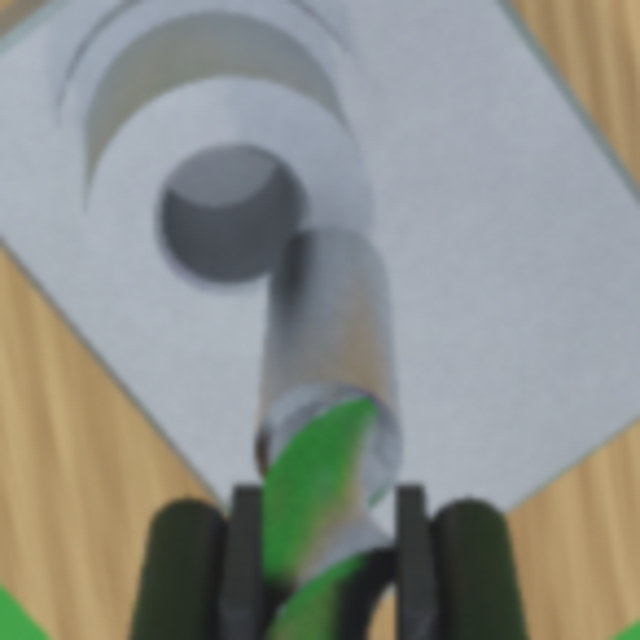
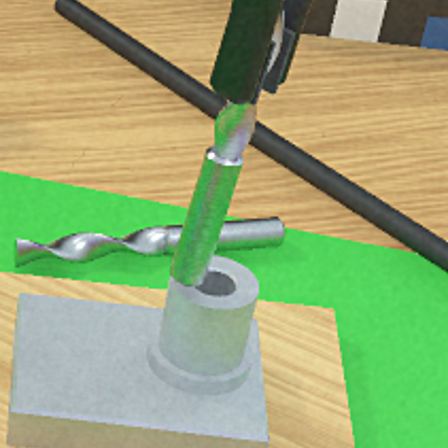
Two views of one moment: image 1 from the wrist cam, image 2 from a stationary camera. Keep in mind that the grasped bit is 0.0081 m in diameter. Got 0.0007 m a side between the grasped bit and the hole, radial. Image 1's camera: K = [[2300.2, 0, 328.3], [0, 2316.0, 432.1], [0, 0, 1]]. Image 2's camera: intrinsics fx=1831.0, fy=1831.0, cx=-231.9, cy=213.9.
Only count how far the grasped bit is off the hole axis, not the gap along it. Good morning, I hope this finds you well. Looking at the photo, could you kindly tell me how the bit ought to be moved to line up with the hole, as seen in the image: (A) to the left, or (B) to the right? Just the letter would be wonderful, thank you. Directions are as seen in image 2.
B
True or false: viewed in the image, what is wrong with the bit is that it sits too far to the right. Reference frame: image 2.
False
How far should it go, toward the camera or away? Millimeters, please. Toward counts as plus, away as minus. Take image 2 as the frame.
-4 mm
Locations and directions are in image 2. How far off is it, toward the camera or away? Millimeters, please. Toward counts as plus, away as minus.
+4 mm
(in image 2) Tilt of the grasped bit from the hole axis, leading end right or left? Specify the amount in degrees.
5.1° left
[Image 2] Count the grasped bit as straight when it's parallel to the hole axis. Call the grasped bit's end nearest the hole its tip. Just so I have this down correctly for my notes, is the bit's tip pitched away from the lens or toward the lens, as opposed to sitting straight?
Toward
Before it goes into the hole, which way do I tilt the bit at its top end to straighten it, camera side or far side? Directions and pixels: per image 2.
Camera side
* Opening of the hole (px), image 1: (232, 220)
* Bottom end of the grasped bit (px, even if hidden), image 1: (328, 280)
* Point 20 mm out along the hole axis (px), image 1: (254, 323)
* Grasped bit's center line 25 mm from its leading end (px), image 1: (328, 407)
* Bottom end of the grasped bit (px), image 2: (186, 277)
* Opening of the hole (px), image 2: (214, 281)
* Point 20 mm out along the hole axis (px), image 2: (229, 209)
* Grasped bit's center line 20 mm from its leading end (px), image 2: (210, 202)
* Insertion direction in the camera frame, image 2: [-0.02, 0.81, 0.59]
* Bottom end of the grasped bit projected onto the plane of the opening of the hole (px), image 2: (184, 286)
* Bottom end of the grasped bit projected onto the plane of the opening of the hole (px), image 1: (325, 269)
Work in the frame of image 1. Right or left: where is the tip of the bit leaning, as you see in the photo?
right
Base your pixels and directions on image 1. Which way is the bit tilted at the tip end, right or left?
Right
